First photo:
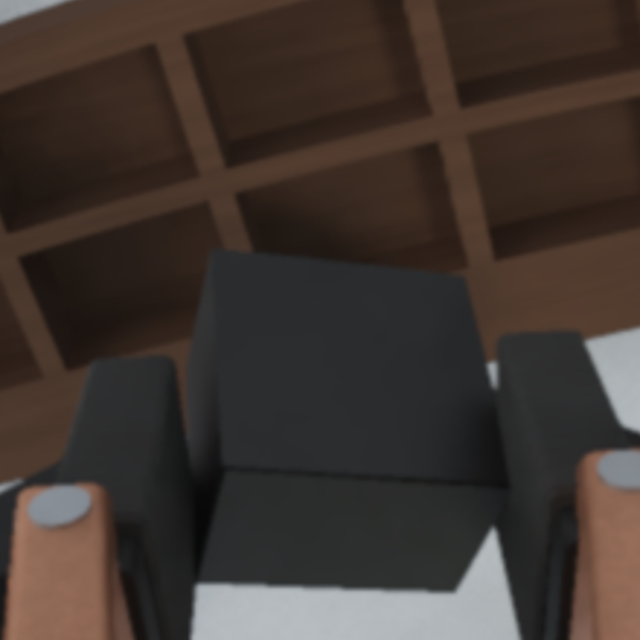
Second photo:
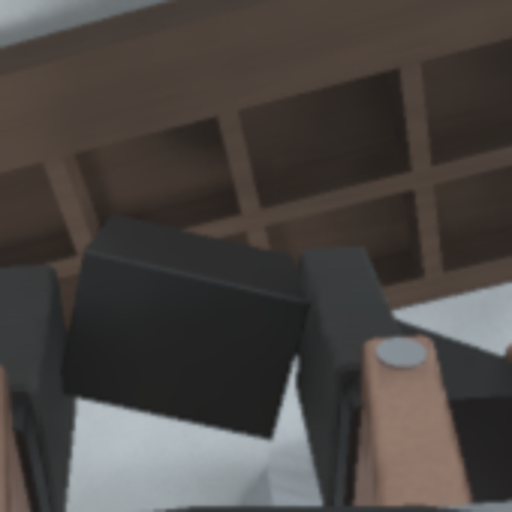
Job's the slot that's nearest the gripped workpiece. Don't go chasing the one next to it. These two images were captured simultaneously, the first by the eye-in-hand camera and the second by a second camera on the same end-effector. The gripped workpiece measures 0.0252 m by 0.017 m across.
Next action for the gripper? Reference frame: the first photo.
Tilt the gripped workpiece's tail end 3° to the left and 17° nearer to the camera, pivoting on its leading end. Twist it 27° anticlockwise, as seen from its tail end. Move the gripped workpiece 4.5 mm to the right and 3.2 mm further from the camera. Then push it straight in.
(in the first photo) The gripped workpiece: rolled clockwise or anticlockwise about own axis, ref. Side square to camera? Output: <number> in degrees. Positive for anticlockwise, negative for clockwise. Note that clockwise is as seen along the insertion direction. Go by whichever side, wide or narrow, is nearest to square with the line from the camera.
-18
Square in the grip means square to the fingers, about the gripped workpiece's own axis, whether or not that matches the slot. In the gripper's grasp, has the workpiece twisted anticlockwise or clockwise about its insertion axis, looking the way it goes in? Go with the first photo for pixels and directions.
Clockwise
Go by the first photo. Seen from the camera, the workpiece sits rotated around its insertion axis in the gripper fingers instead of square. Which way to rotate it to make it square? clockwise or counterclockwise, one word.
counterclockwise
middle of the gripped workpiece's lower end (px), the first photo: (321, 322)
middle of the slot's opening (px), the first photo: (354, 230)
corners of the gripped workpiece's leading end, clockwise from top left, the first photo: (211, 246), (464, 273), (416, 388), (185, 369)
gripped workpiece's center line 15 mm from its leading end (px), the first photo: (336, 435)
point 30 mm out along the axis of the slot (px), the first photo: (367, 345)
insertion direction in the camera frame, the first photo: [-0.06, -0.58, 0.82]
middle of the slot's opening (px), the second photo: (154, 186)
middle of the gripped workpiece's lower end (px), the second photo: (189, 293)
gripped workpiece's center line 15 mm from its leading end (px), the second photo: (185, 321)
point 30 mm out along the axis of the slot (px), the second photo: (155, 275)
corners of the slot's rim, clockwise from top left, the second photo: (61, 156), (217, 115), (242, 214), (96, 251)
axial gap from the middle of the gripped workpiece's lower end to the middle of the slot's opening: 30.1 mm
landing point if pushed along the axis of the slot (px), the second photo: (182, 202)
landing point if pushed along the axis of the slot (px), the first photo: (316, 209)
